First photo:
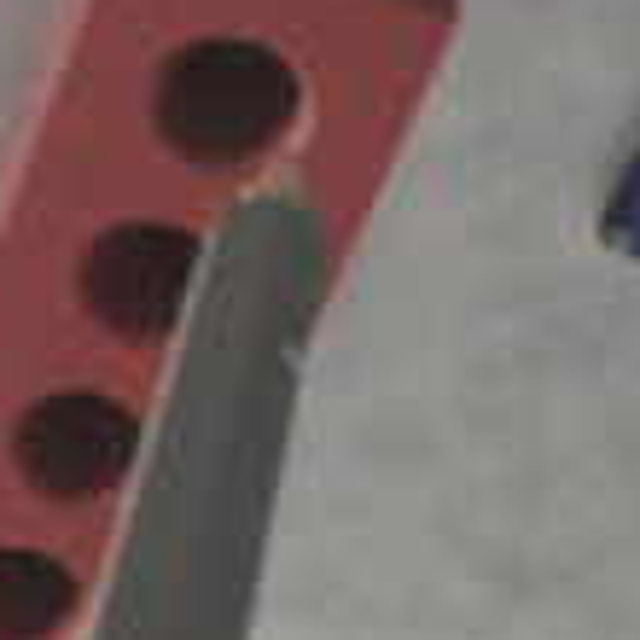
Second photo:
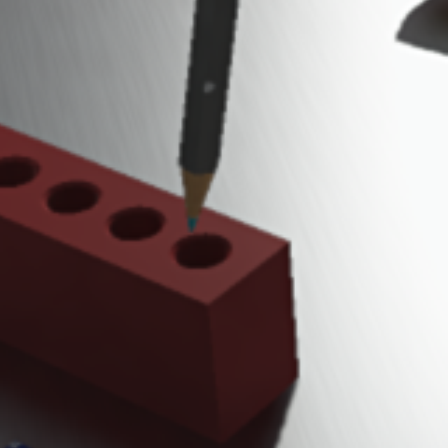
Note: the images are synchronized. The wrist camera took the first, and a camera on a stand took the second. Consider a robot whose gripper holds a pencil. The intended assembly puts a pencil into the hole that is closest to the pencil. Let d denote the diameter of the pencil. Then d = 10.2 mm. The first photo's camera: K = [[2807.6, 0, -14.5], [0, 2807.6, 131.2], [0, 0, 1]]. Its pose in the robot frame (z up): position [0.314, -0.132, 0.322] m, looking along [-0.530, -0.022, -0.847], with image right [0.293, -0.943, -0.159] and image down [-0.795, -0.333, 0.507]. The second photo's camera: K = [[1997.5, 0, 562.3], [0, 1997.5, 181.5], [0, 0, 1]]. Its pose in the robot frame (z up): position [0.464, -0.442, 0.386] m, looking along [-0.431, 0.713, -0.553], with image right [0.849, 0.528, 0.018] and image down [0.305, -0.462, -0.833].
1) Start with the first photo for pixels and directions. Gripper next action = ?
Swing the pencil's tail end 3° right and 10° farther from the camera, pivoting on its leading end. Shift the pencil 5.5 mm left and 1.2 mm farther from the camera. Then push it straight in.

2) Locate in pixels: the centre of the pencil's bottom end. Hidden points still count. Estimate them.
[287, 159]

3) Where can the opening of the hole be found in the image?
[231, 105]

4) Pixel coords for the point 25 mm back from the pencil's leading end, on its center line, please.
[258, 275]

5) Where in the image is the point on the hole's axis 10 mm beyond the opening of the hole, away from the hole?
[221, 163]

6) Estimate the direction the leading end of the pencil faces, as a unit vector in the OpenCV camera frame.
[0.19, -0.35, 0.92]

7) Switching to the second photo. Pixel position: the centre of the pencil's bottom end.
[191, 231]

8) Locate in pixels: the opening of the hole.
[201, 250]

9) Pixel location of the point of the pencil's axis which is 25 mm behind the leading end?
[201, 142]

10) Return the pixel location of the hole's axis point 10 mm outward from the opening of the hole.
[197, 216]

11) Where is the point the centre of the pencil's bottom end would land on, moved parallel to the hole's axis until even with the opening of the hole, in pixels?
[194, 264]

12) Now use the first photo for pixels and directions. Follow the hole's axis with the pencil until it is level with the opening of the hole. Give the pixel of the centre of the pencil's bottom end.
[295, 102]

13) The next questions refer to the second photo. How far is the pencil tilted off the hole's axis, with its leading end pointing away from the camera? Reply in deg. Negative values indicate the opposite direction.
3

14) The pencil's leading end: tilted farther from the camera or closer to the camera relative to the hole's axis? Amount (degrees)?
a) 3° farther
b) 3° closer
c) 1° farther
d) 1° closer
a
